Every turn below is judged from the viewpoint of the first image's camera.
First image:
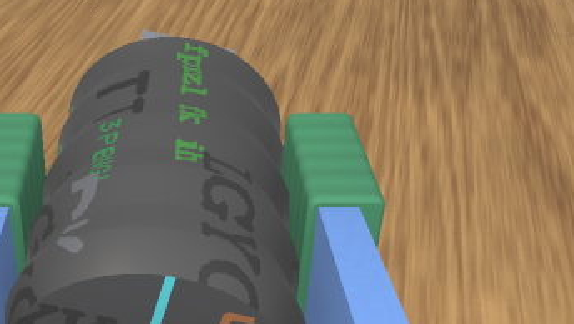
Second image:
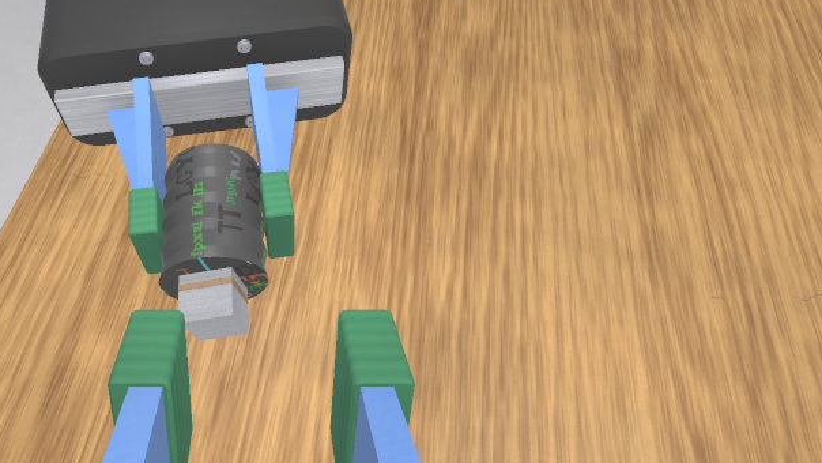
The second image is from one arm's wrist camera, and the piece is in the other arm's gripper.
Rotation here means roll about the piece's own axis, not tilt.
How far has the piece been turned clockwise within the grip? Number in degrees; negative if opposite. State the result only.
13

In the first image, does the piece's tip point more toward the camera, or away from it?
Away
